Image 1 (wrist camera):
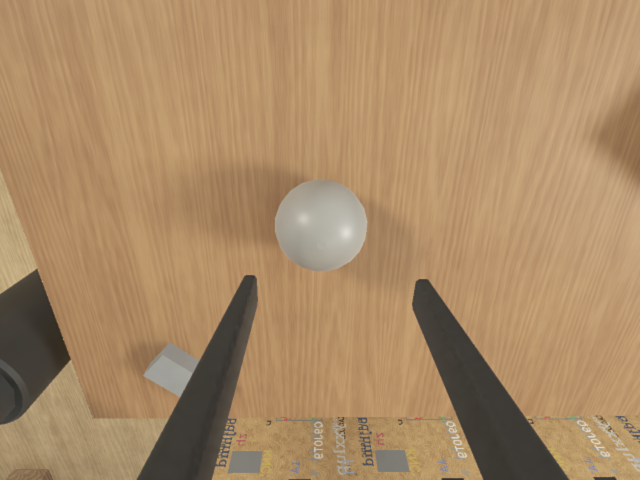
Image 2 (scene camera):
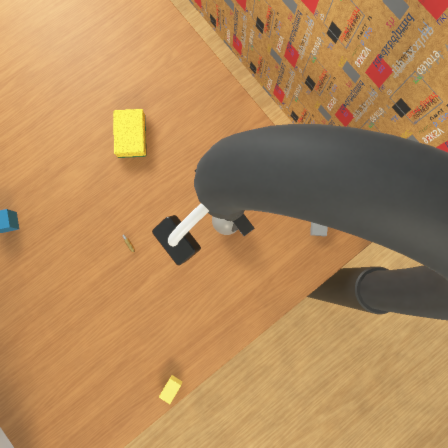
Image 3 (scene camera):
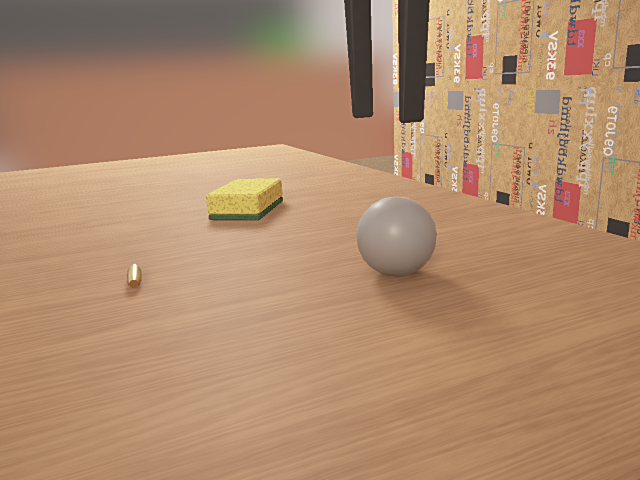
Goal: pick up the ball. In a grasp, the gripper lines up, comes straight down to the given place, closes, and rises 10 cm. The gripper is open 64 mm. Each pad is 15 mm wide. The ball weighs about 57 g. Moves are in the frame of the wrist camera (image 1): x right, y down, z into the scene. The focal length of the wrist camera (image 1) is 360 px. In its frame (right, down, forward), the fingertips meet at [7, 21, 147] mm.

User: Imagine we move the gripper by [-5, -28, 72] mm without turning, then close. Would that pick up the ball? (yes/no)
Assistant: yes
